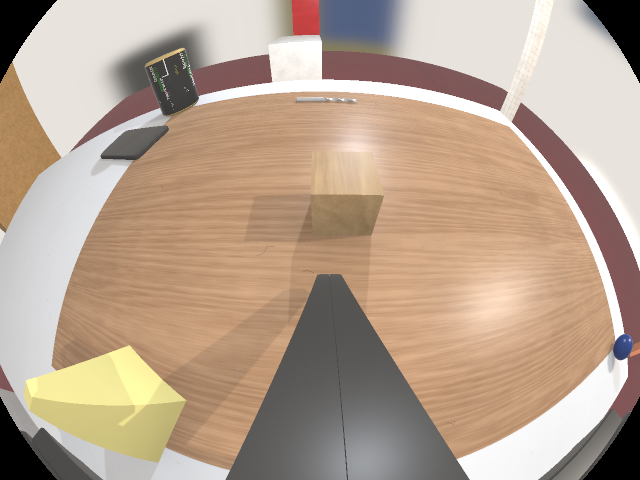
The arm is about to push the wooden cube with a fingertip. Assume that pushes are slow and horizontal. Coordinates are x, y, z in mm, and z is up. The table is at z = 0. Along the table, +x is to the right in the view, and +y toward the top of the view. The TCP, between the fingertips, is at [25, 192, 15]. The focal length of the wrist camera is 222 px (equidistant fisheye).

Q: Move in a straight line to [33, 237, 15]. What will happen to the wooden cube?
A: It slides along with almost no turn.

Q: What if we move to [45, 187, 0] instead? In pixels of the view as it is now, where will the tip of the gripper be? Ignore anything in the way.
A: [362, 294]

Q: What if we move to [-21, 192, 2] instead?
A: [250, 284]

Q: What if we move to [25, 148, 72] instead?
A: [340, 359]
